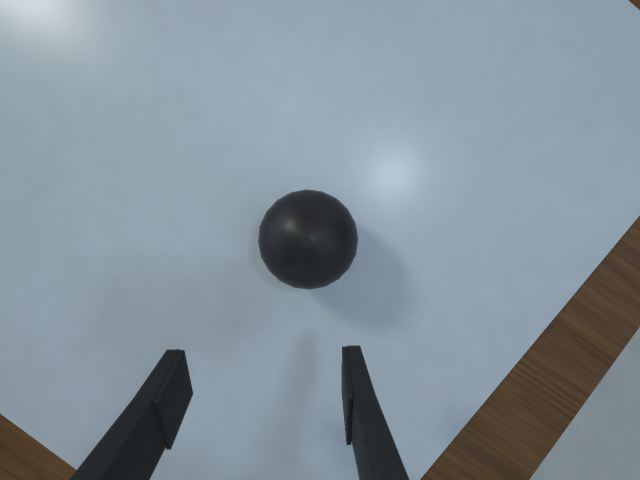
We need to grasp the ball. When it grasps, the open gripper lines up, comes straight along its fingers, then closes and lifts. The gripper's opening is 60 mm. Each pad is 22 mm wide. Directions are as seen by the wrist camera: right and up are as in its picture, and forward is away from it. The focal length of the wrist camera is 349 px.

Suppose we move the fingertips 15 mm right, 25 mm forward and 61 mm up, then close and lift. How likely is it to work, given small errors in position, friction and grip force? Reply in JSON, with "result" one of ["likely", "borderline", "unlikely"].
{"result": "likely"}

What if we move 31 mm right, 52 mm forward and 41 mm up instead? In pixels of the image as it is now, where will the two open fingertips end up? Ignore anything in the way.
(282, 260) and (393, 258)

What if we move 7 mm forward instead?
(196, 365) and (340, 361)

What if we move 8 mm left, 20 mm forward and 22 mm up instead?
(189, 305) and (321, 303)

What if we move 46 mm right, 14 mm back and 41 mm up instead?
(305, 271) and (473, 268)

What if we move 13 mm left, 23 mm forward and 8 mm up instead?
(179, 336) and (309, 333)

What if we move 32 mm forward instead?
(214, 347) and (337, 344)

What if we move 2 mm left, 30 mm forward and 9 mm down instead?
(208, 367) and (333, 364)
